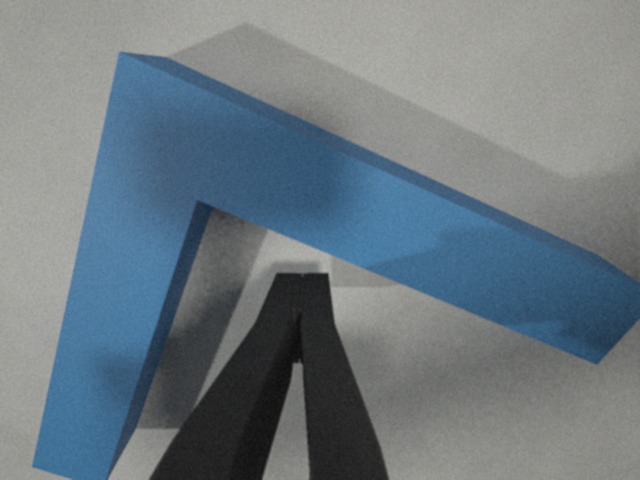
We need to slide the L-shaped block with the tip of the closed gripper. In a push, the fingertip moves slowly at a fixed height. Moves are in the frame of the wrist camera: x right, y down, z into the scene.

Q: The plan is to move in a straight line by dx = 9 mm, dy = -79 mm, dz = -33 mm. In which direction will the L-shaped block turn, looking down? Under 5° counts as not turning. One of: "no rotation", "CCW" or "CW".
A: CCW

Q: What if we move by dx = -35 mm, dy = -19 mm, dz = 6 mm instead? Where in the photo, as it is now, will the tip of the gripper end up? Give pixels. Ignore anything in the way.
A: [205, 242]

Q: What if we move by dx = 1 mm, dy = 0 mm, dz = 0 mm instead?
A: [305, 298]

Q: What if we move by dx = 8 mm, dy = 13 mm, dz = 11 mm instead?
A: [326, 329]

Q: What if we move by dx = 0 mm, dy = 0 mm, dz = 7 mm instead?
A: [304, 295]

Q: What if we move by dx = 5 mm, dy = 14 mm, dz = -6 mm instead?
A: [317, 344]
